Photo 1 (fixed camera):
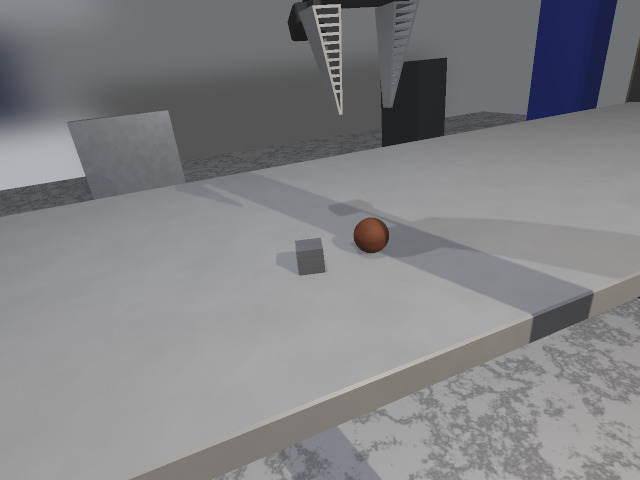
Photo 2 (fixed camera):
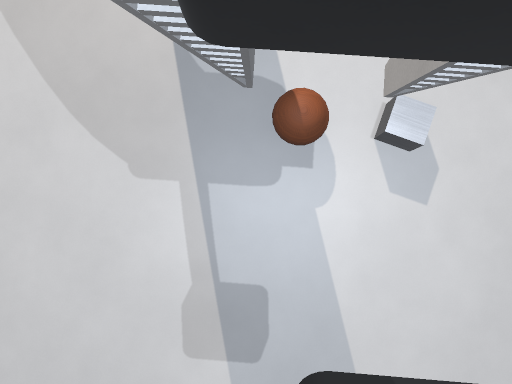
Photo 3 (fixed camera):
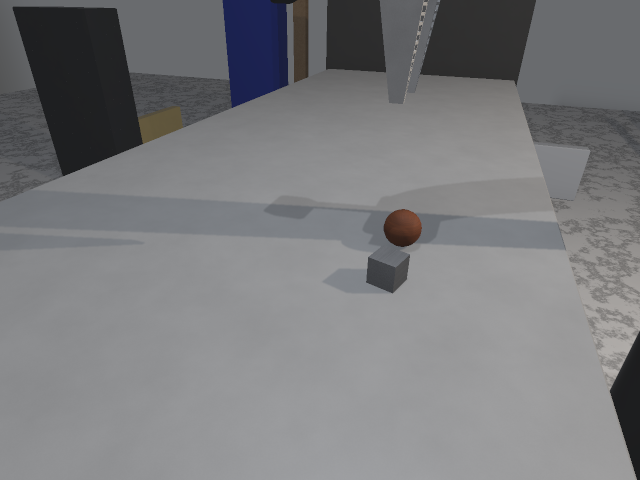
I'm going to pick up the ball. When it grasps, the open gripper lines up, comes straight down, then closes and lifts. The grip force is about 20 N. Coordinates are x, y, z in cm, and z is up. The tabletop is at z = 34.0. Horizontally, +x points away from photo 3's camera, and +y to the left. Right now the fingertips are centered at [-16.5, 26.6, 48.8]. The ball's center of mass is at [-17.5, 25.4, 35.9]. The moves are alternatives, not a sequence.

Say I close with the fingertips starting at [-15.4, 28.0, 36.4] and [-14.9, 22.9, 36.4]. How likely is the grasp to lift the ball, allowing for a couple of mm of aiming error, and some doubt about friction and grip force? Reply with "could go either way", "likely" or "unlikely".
unlikely

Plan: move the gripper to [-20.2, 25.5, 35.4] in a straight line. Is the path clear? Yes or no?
No

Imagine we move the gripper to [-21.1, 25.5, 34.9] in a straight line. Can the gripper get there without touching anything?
No.

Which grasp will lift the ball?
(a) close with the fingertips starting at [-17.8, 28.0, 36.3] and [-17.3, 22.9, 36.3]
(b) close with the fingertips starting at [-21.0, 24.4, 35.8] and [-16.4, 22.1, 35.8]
(a)

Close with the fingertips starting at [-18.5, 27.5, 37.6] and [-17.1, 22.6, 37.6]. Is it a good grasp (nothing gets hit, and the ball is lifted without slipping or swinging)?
No

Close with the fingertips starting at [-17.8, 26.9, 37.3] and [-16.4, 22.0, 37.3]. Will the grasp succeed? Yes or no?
No

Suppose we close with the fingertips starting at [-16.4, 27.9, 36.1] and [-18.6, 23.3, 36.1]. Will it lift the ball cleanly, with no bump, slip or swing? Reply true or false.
true

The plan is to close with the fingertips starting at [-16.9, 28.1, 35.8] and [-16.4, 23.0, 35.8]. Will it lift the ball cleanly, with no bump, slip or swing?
Yes

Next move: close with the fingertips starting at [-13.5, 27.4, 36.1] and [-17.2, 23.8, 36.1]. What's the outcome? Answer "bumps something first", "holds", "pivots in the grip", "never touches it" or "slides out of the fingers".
bumps something first

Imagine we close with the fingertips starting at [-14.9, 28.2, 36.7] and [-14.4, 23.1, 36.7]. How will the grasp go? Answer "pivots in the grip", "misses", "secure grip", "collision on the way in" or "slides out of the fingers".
misses
